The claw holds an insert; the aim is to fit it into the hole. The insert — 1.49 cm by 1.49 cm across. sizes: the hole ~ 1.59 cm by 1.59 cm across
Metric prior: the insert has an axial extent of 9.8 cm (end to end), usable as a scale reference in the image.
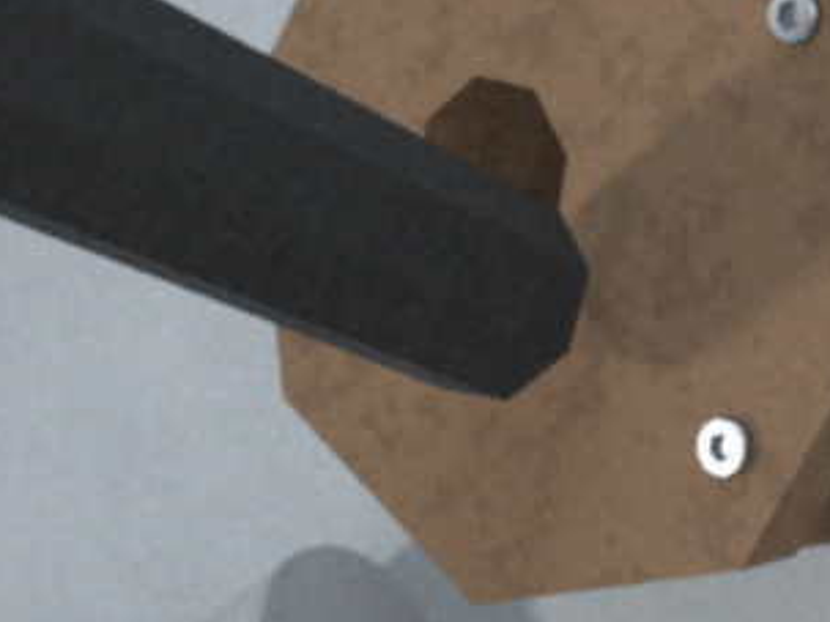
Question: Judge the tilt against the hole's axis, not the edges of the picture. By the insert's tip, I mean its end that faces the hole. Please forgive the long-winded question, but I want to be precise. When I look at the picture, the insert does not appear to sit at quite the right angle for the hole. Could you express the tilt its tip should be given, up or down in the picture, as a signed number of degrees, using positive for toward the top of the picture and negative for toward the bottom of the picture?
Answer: +17°
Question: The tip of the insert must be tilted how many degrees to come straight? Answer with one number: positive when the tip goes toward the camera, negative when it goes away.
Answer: +6°
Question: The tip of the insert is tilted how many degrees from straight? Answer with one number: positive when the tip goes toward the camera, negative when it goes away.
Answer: -6°
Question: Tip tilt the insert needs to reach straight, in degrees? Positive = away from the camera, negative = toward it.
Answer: -6°
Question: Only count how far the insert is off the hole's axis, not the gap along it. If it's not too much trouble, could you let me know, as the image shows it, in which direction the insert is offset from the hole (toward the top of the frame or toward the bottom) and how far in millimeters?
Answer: Toward the bottom of the frame, 10 mm
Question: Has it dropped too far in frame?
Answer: Yes
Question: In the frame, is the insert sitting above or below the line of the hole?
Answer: Below
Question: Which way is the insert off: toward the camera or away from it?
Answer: Toward the camera, 9 mm.
